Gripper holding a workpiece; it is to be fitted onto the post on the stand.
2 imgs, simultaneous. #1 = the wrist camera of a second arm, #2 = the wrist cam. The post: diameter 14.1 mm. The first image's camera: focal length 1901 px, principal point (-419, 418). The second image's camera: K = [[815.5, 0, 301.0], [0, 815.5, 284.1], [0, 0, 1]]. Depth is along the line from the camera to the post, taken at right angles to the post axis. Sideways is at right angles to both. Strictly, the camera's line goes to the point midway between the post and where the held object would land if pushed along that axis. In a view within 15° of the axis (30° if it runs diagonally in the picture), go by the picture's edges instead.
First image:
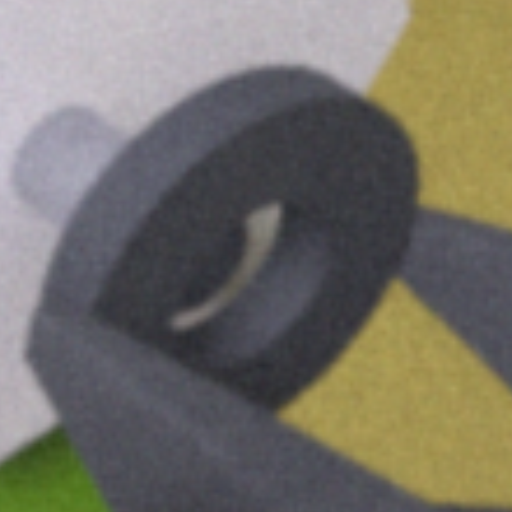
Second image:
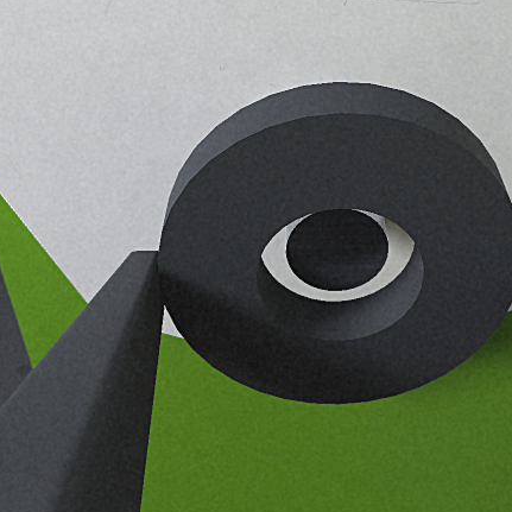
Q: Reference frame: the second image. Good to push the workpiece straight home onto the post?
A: Yes. It's lined up and straight, so slide it straight on.
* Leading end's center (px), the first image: (203, 250)
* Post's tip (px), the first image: (199, 263)
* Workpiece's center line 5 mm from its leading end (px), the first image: (233, 272)
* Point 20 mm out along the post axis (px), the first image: (322, 356)
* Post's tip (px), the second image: (337, 251)
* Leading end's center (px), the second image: (336, 240)
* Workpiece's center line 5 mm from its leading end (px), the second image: (338, 262)
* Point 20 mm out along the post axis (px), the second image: (345, 351)
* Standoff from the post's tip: 0.1 mm
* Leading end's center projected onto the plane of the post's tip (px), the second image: (336, 240)
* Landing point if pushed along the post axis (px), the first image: (202, 249)

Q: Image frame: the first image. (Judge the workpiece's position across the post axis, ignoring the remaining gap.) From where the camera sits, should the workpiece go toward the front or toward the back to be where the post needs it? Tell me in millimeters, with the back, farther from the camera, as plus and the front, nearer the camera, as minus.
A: +1.2 mm
